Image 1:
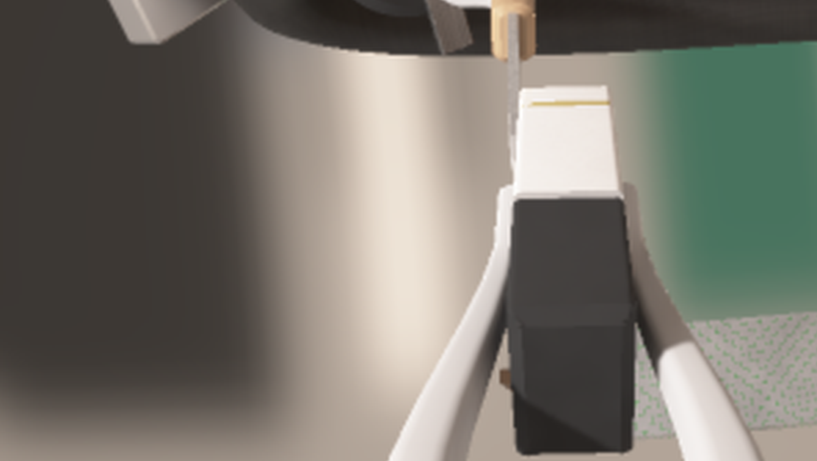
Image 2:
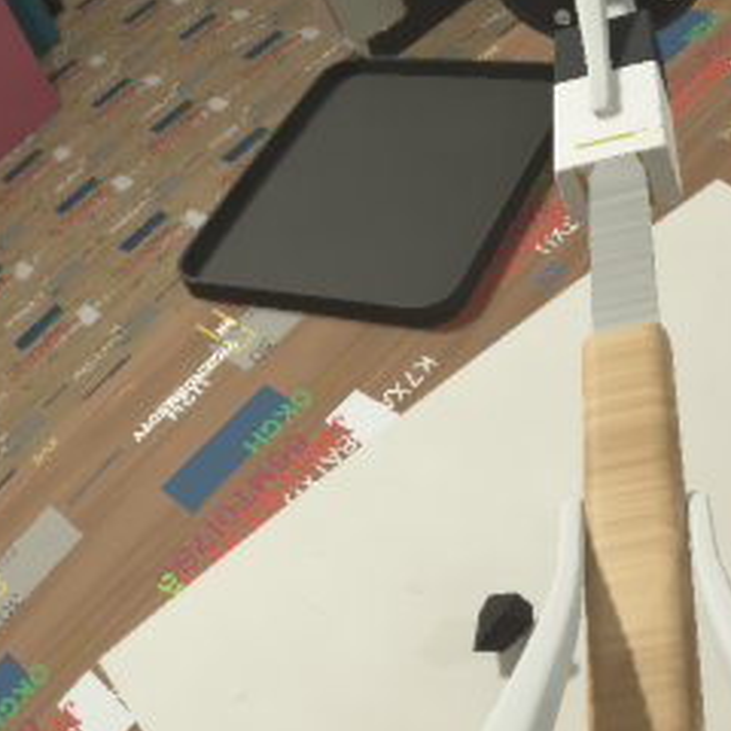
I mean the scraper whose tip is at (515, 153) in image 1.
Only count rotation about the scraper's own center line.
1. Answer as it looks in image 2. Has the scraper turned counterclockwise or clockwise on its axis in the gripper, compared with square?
Counterclockwise
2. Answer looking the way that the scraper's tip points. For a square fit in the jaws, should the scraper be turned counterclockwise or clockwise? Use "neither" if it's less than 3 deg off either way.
Clockwise
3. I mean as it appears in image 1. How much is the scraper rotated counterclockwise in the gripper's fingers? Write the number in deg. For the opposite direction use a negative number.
-12
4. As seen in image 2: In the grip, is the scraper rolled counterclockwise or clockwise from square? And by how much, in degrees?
12 deg counterclockwise
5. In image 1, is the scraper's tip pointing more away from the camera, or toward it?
Toward
